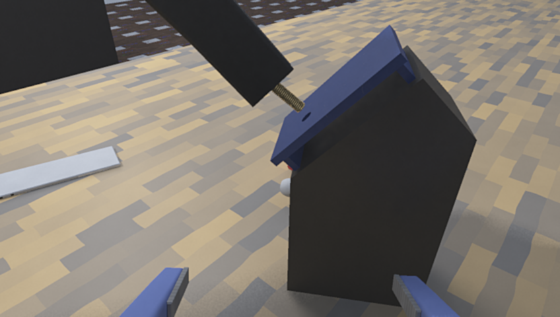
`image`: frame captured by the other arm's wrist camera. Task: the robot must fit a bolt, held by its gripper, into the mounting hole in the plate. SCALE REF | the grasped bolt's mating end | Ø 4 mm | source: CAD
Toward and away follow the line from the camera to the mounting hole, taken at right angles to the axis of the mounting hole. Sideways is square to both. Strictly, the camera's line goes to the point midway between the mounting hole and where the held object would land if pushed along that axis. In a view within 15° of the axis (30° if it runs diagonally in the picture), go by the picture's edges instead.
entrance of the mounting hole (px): (306, 116)
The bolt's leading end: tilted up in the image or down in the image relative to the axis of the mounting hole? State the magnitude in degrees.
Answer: up, 4°
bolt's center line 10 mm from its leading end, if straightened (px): (279, 87)
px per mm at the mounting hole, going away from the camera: 0.6
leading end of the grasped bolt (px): (301, 108)
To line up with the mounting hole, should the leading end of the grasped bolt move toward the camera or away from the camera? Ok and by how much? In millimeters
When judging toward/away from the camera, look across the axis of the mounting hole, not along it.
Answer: away, 28.3 mm
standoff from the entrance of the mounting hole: 10.6 mm
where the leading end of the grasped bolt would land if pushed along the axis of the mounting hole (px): (323, 129)
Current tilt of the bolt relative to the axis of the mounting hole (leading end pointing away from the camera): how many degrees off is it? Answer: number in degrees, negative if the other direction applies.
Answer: +4
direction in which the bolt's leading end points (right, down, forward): [0.76, 0.56, 0.33]
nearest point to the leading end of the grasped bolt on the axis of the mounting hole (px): (288, 99)
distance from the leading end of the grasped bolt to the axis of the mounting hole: 28.3 mm
